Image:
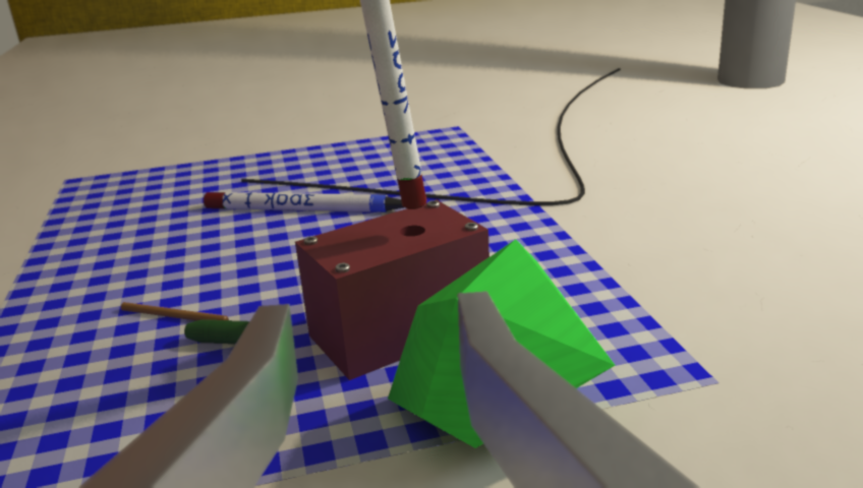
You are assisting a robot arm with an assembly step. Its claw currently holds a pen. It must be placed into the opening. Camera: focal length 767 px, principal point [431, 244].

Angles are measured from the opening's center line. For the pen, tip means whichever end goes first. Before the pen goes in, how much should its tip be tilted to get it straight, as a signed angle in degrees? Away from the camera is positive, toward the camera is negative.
-2°

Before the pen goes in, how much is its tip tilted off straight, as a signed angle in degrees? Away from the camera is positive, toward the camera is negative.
+2°

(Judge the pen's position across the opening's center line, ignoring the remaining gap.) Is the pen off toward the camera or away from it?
toward

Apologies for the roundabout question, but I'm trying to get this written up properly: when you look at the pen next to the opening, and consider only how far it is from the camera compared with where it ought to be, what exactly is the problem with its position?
It's too close to the camera

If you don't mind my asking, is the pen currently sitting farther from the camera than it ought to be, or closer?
closer

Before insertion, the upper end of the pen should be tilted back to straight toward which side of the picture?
Right

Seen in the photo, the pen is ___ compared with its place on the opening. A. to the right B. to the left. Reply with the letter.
A
